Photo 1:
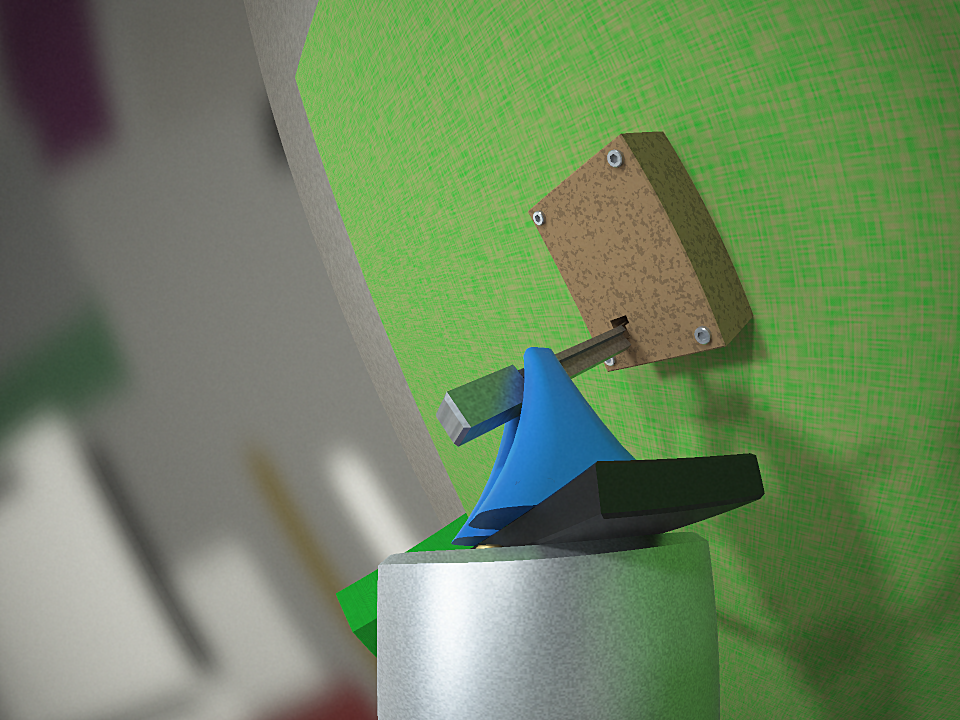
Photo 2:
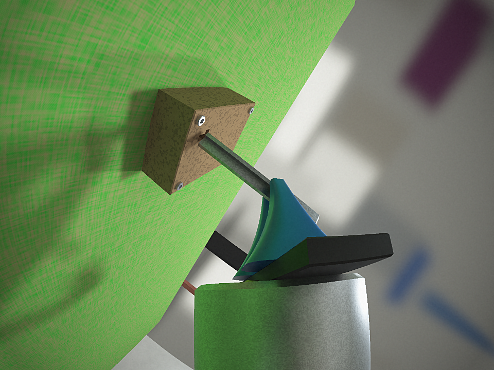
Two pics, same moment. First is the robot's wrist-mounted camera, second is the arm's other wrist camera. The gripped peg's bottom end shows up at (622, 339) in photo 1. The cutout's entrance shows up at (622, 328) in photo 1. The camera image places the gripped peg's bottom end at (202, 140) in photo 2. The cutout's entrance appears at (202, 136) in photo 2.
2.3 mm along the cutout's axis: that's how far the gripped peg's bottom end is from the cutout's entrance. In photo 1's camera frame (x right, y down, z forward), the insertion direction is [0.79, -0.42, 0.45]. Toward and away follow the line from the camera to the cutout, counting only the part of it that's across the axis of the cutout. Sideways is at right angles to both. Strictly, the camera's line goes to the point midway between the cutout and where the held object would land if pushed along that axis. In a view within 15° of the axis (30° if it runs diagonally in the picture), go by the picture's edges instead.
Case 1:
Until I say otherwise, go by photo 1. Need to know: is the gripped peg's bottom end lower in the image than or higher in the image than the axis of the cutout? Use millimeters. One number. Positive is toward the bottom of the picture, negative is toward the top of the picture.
3.1
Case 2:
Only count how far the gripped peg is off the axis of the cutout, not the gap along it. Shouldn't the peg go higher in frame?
Yes
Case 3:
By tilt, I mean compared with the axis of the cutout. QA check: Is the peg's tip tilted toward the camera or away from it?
The tip is tilted 9° away from the camera.
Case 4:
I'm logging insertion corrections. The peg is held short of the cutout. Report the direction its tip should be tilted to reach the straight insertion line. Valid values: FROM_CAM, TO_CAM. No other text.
TO_CAM
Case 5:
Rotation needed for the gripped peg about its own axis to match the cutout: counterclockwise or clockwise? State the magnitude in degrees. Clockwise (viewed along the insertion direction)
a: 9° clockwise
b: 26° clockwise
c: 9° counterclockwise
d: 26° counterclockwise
b
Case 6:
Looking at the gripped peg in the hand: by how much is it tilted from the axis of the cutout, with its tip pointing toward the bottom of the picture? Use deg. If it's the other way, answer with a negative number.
5
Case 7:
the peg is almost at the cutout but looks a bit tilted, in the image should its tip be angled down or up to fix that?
its tip should be angled up.
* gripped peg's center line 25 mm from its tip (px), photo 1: (579, 360)
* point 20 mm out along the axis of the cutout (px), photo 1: (586, 352)
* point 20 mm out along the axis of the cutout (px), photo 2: (232, 156)
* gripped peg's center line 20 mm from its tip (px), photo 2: (232, 163)
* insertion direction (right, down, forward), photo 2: [-0.81, -0.57, 0.16]
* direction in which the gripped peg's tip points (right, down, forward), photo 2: [-0.79, -0.62, -0.02]
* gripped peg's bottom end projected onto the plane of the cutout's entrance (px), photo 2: (199, 138)
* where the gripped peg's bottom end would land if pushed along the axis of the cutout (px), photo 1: (626, 336)
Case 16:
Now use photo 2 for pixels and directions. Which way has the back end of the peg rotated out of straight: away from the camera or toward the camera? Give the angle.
Away from the camera, 10°
